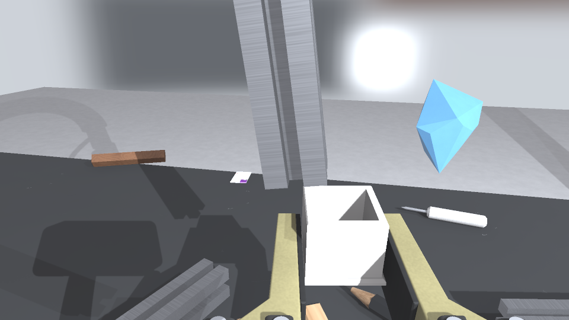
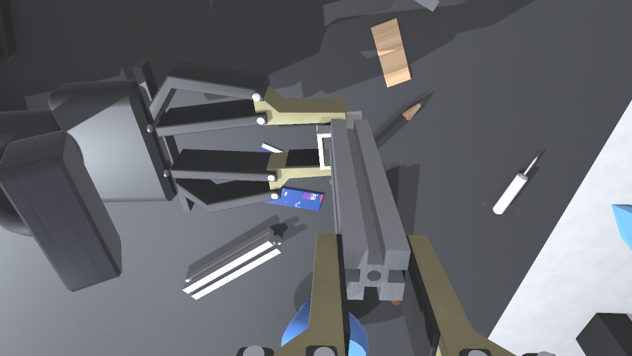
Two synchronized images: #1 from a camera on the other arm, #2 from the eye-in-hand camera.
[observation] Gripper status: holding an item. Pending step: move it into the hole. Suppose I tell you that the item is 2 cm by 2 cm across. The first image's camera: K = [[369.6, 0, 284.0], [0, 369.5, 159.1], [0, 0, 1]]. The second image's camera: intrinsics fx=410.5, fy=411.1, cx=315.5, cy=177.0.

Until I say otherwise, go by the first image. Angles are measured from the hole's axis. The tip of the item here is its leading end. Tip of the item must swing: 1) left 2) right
1
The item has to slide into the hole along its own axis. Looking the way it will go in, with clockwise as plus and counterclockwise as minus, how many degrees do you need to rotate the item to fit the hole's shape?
-6°
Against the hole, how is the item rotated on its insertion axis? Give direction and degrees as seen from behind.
Clockwise 6°
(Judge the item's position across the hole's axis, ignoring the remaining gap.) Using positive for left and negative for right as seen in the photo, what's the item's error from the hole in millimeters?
+15.6 mm
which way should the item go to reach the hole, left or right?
right
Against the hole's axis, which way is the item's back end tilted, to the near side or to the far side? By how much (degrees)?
Far side, 2°
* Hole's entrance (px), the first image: (342, 203)
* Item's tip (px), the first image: (298, 174)
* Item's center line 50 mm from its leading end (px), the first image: (278, 19)
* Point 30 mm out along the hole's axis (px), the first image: (349, 119)
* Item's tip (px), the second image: (348, 136)
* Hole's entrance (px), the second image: (340, 151)
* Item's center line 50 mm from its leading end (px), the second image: (356, 178)
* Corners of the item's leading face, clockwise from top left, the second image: (331, 118), (367, 119), (364, 153), (329, 152)
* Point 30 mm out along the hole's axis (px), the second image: (340, 181)
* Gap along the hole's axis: 8.5 mm
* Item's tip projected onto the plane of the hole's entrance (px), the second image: (347, 128)
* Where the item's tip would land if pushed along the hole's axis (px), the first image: (297, 195)
